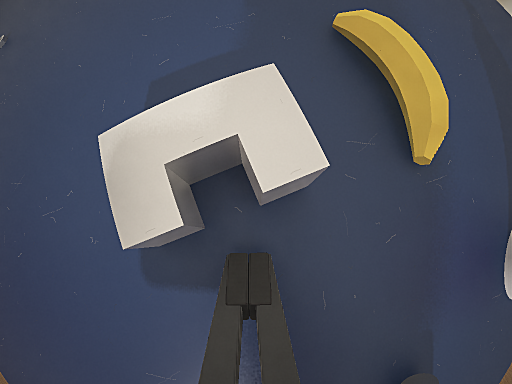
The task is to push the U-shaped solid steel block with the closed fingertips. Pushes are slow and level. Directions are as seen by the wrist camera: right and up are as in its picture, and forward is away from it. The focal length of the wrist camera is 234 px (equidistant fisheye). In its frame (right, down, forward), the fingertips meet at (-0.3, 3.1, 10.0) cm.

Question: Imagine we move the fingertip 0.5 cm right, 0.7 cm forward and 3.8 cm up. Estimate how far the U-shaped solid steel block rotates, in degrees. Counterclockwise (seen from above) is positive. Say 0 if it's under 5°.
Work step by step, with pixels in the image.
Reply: The push goes from (249, 263) to (260, 176).
In the image, it goes mostly up.
The center of mass is at (206, 155). Projected to the push's height, it's at (210, 163).
The push's line passes right of the center of mass.
Pushing up, right of the center of mass, turns it counterclockwise.
Answer: 18
